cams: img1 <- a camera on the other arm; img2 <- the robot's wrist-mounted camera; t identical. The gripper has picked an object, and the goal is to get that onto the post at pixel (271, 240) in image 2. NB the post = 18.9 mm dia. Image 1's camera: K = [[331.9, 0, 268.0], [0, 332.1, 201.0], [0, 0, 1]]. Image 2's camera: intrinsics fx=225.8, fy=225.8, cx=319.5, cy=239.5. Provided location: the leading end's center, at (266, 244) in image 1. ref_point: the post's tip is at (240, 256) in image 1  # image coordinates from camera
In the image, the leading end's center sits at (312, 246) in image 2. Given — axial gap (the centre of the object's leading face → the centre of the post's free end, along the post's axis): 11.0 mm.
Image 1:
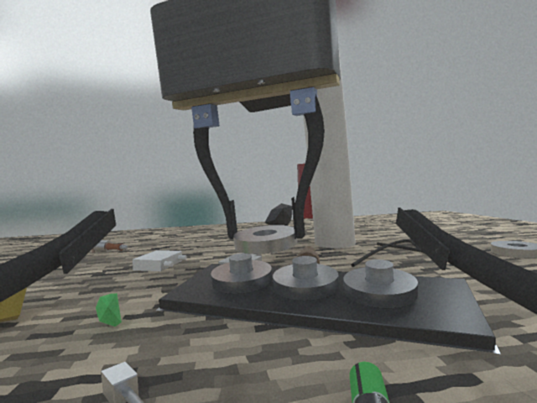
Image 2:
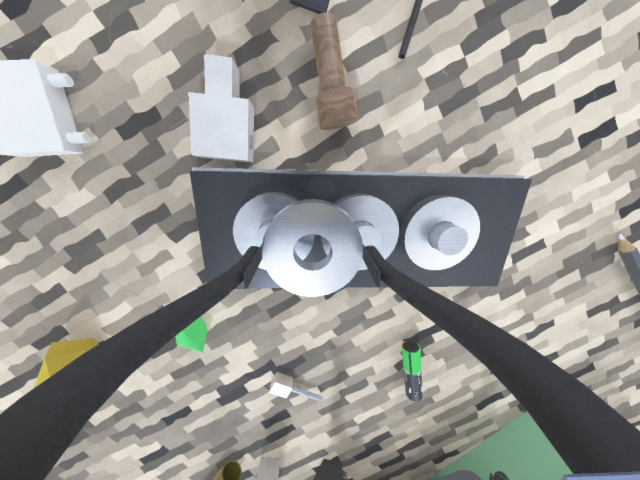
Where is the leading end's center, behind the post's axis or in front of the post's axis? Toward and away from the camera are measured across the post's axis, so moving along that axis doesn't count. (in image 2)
In front
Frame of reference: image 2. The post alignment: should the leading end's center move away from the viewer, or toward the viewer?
Away
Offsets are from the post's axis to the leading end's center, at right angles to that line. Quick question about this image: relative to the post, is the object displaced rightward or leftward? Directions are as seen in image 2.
It's displaced rightward.
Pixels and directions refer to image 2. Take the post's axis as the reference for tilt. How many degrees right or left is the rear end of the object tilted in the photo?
1.6° left.
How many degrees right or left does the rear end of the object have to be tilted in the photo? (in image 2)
1.6° right.
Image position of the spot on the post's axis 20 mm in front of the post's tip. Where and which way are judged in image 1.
(238, 233)
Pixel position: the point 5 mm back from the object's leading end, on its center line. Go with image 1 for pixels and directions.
(265, 238)
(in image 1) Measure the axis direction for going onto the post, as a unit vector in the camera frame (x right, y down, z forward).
[0.07, 0.99, 0.15]
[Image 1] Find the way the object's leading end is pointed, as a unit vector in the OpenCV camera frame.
[0.10, 0.99, 0.14]
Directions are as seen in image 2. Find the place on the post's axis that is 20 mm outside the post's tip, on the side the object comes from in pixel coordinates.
(265, 254)
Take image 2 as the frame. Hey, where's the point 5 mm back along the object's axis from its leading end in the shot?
(312, 249)
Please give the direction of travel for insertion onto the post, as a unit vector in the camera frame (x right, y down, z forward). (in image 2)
[-0.06, -0.33, 0.94]
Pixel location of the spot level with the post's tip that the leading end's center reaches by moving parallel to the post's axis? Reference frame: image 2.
(312, 239)
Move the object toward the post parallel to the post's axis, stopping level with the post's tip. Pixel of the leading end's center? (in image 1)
(267, 257)
